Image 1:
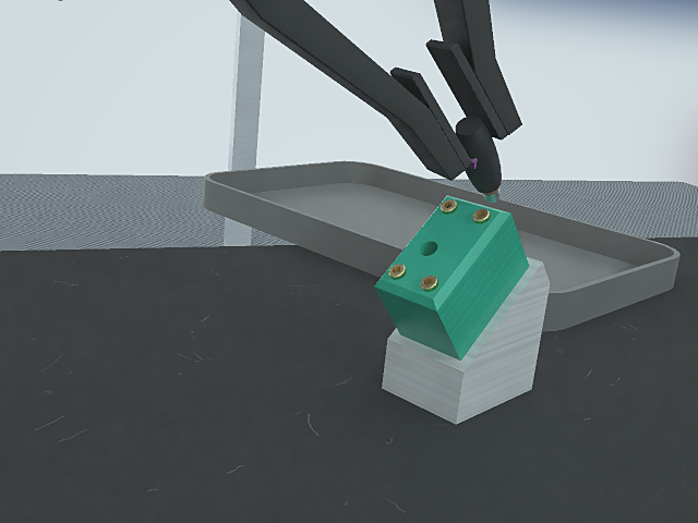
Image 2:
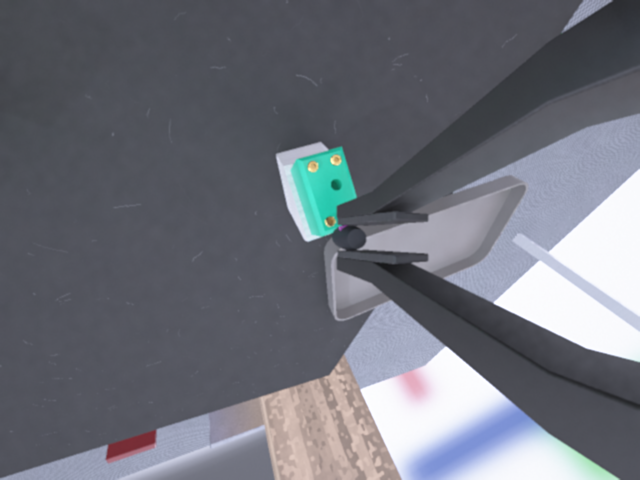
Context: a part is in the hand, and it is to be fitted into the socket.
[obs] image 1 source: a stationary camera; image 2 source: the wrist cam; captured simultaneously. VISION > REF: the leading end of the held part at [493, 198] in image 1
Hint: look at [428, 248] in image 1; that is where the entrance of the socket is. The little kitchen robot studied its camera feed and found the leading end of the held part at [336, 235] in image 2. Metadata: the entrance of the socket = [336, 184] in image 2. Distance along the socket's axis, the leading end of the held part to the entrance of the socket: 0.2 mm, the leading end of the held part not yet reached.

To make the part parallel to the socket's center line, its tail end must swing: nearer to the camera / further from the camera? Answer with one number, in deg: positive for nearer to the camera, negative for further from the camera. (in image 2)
-2

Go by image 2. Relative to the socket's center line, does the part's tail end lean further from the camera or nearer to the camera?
nearer

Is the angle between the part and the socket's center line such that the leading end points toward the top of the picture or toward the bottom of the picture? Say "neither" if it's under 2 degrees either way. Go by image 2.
neither

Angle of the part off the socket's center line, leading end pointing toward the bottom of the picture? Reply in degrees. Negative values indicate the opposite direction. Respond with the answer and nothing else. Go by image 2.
0

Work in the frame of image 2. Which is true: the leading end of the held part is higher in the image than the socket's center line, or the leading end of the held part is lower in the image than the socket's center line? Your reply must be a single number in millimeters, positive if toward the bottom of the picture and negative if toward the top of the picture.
22.6
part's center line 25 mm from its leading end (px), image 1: [470, 132]
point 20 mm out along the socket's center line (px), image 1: [405, 197]
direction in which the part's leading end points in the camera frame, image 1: [0.35, 0.63, 0.70]
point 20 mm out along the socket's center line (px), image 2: [352, 176]
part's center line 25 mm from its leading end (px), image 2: [354, 238]
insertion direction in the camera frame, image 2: [-0.23, -0.05, 0.97]
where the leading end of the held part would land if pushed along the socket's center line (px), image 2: [336, 235]
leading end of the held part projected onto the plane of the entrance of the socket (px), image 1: [493, 199]
